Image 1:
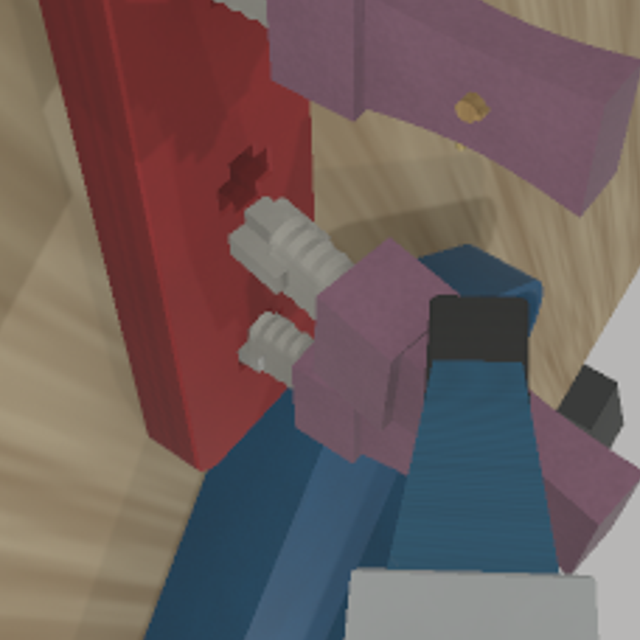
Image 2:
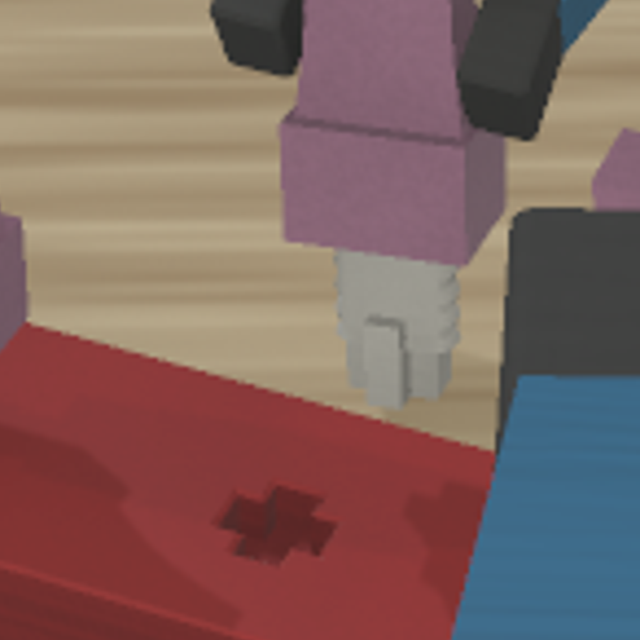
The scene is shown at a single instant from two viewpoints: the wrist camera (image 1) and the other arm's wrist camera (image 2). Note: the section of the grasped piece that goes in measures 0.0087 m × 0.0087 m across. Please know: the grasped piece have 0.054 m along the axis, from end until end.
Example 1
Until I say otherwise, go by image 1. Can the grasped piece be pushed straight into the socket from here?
Not yet. Swing the grasped piece's back end 10° toward the top of the picture, pivoting on its tip. Twist it 3° clockwise, as seen from its back end. Shift the grasped piece 0.42 cm toward the top of the picture and 1.20 cm away from the viewer. Then slide it straight in.
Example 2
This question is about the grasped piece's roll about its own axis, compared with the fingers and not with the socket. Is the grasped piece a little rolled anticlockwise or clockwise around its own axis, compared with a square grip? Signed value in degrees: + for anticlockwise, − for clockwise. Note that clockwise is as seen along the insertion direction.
-1
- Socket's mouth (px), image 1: [246, 180]
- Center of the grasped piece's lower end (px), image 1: [255, 223]
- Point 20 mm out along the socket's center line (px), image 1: [367, 248]
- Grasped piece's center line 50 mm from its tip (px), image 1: [576, 501]
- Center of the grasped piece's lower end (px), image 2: [399, 384]
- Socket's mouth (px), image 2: [277, 521]
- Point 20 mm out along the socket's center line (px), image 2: [277, 349]
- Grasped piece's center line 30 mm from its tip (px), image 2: [392, 80]
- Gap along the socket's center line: 1.07 cm
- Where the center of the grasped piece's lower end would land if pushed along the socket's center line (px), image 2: [396, 473]
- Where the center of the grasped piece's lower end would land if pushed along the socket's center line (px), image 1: [188, 185]
